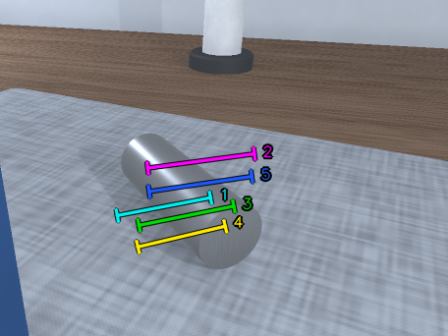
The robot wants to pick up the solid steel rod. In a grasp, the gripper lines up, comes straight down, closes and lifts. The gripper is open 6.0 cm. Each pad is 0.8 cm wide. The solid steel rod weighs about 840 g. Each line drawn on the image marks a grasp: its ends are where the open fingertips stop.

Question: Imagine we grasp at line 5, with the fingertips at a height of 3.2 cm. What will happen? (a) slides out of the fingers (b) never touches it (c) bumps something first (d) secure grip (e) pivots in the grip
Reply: a
